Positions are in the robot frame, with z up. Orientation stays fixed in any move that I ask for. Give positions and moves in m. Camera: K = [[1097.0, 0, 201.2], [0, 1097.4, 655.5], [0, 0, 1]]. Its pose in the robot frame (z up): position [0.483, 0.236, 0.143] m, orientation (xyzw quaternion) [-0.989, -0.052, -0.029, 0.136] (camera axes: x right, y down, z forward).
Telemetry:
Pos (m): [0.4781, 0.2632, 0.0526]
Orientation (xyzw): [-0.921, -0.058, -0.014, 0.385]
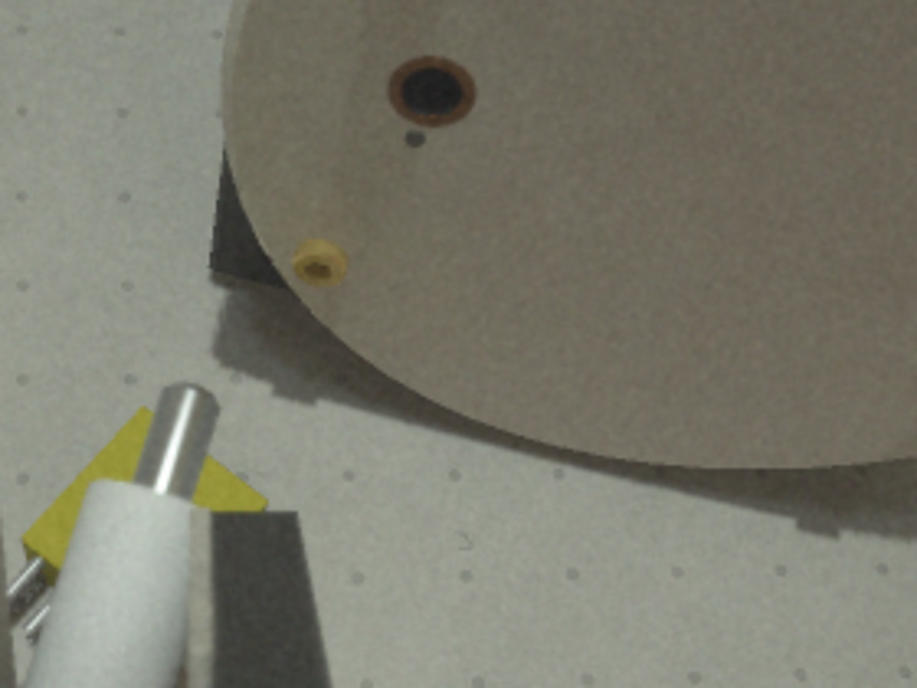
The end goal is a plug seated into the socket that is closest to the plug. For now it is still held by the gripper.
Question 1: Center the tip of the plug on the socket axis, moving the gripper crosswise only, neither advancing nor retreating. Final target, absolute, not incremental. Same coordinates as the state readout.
[0.4923, 0.2612, 0.0559]
